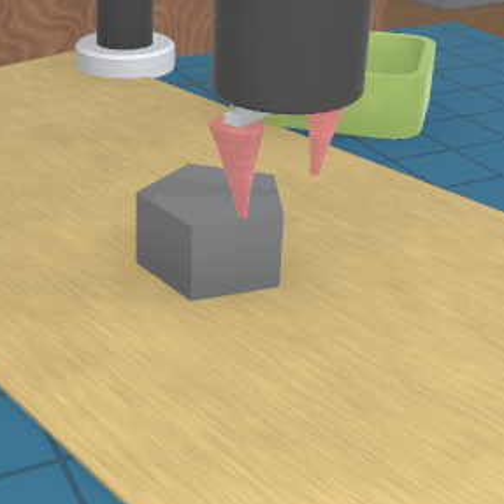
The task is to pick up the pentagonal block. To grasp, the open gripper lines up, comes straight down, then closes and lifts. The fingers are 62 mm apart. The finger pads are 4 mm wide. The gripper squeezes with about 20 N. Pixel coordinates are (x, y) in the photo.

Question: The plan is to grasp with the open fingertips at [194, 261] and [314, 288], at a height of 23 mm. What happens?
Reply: A finger hits the pentagonal block on the way in.
